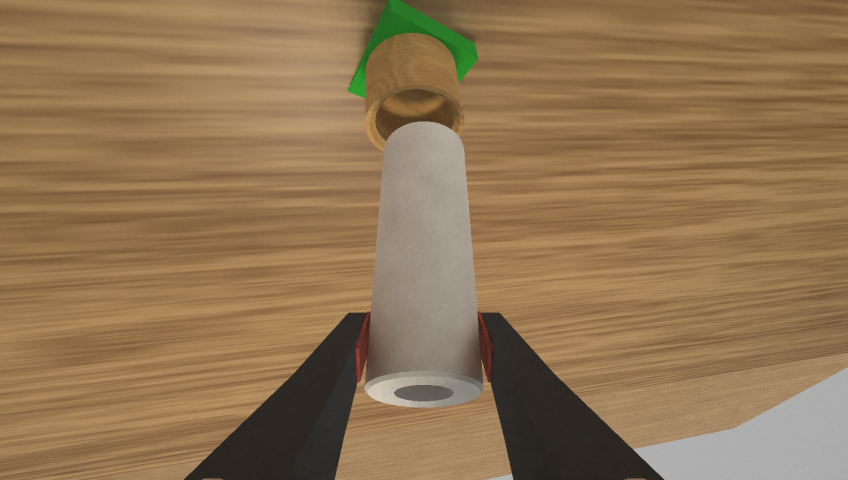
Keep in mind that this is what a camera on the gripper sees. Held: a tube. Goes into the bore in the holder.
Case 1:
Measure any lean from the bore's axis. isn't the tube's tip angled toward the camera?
no

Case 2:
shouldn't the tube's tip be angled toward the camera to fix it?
yes

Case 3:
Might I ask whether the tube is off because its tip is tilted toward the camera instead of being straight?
No

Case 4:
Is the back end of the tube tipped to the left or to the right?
left

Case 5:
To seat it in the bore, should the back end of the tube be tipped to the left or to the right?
right

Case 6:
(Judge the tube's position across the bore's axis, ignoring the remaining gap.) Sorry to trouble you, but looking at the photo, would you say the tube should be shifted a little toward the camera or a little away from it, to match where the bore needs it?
away

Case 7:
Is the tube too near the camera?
Yes

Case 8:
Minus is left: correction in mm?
-2 mm

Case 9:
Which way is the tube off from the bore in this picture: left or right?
right
